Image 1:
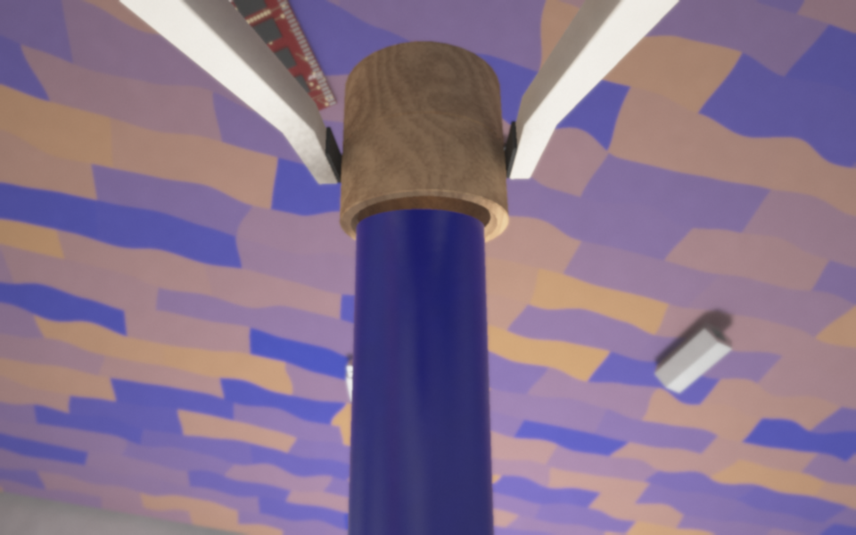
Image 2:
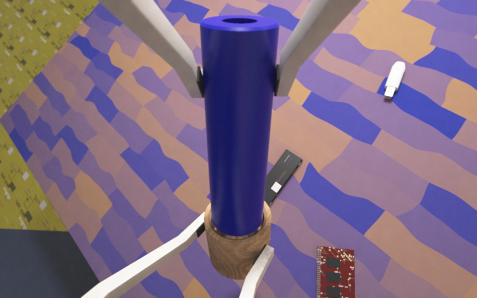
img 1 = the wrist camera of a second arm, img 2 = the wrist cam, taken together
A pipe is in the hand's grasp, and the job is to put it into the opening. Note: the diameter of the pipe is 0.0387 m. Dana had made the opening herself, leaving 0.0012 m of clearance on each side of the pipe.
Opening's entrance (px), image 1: (424, 226)
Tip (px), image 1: (420, 230)
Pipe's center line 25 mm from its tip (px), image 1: (420, 312)
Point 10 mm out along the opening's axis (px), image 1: (424, 257)
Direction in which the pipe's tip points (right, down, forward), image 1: [-0.01, -0.97, 0.22]
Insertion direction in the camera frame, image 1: [-0.01, -0.96, 0.29]
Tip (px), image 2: (237, 215)
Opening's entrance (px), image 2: (237, 214)
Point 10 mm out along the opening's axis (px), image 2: (237, 205)
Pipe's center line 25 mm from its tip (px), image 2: (237, 190)
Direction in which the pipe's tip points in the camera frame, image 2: [-0.01, 0.83, 0.55]
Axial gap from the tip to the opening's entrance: 2 mm
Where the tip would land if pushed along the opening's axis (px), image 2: (237, 217)
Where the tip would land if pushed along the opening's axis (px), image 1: (420, 224)
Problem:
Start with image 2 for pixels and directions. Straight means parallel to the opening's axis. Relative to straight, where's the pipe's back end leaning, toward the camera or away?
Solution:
It's leaning away from the camera.
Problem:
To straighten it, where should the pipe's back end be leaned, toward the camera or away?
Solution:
It should be leaned toward the camera.
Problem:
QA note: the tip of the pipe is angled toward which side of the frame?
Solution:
Left
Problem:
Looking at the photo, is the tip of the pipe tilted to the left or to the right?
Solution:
To the left.
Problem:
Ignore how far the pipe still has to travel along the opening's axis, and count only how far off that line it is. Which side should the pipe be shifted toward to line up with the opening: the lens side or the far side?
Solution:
the far side
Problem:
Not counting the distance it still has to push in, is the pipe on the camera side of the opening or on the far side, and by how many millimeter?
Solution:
On the camera side, 2 mm.
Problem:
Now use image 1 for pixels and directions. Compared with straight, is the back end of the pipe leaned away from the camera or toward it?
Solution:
Away from the camera
